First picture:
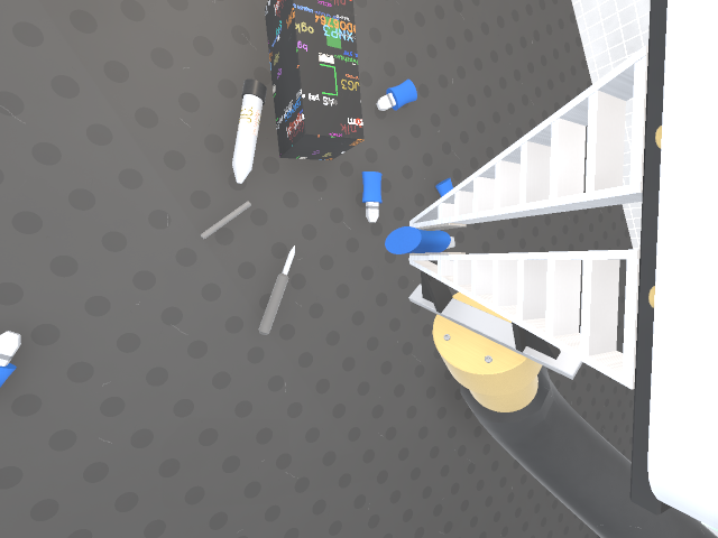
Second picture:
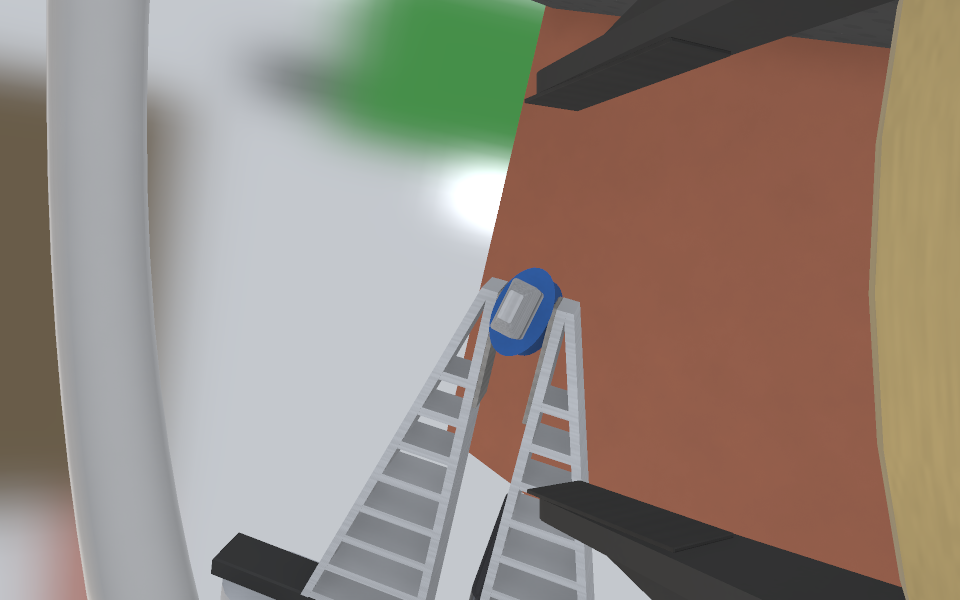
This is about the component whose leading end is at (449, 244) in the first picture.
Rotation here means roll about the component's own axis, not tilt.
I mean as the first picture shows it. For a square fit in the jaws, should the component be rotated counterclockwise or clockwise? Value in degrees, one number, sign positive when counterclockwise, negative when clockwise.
-10
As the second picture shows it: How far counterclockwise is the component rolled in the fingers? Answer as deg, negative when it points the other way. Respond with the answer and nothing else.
-10
